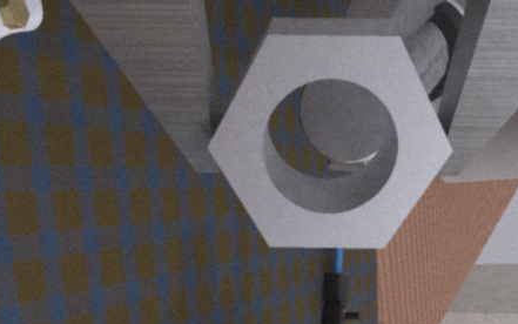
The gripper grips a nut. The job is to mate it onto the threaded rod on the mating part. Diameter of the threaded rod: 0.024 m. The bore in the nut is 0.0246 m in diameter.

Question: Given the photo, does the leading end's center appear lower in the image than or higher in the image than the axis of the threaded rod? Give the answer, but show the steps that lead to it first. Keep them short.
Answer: Leading end at (327, 120), threaded rod at (346, 112)
Gap along the axis ≈ 17.0 mm
Pushed straight on, it lands at (347, 103)
Its miss has a component of 9.3 px toward the top of the picture
Scale that way ≈ 4.61 px/mm
Offset = 9.3 / 4.61 = 2.0 mm
Answer: higher
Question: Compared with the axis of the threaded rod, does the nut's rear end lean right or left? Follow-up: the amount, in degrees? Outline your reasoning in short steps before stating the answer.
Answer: Leading end at (327, 120)
20 mm back along its center line: (330, 148)
If it were straight, that would be at (298, 144)
The difference has a component of 30.0 px right
At about 5.31 px/mm, that's 30.0 / 5.31 = 5.6 mm
Its rear end leans asin(5.6 / 20) = 16° that way, so its leading end points left
Answer: right, 16°
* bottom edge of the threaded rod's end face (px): (345, 160)
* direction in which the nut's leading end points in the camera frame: [0.02, -0.52, 0.85]
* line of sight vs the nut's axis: 14°
